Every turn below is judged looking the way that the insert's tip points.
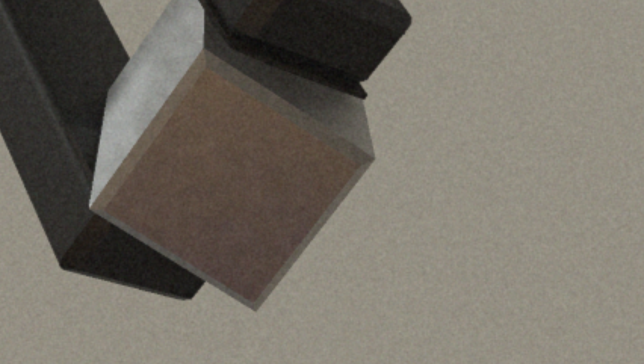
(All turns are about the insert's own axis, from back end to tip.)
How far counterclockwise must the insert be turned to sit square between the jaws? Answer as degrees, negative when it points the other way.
0
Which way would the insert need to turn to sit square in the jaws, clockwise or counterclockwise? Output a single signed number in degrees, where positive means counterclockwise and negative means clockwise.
0
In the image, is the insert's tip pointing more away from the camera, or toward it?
Toward
